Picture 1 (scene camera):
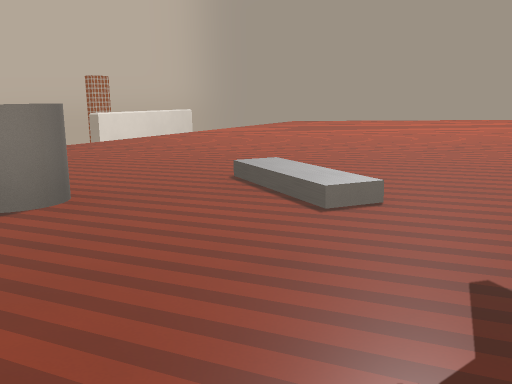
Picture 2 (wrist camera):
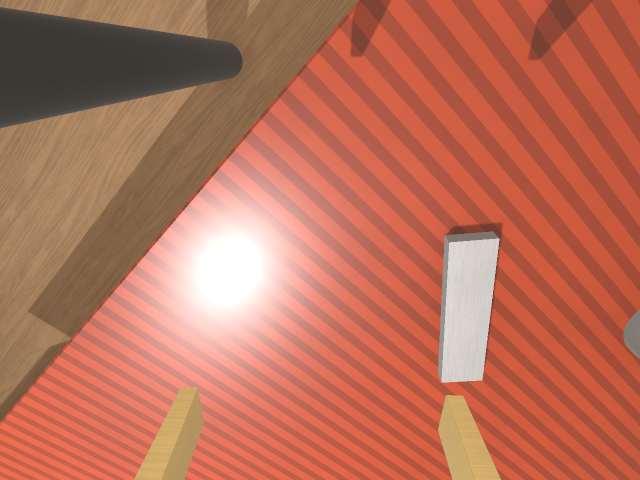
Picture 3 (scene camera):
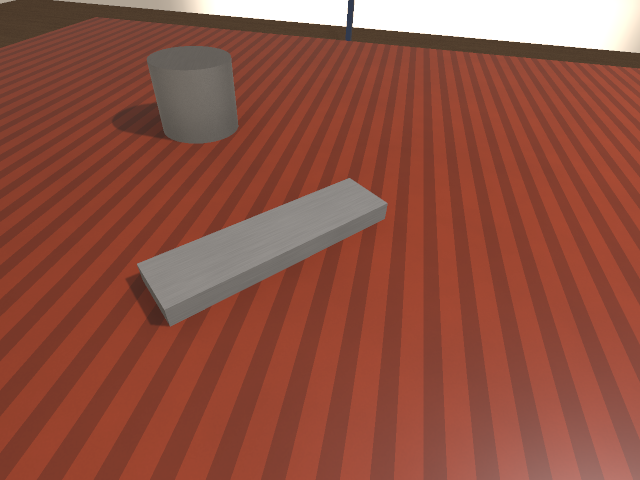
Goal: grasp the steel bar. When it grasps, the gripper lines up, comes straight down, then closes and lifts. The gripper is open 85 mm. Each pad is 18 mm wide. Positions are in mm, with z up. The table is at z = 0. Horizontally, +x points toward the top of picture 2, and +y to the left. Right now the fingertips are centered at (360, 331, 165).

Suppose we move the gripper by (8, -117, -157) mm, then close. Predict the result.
The fingers miss it, and close on air.

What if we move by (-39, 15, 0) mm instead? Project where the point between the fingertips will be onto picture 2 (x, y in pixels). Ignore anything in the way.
(284, 477)

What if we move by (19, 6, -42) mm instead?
(308, 296)

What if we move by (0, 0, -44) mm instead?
(322, 328)

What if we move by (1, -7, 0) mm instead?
(341, 407)
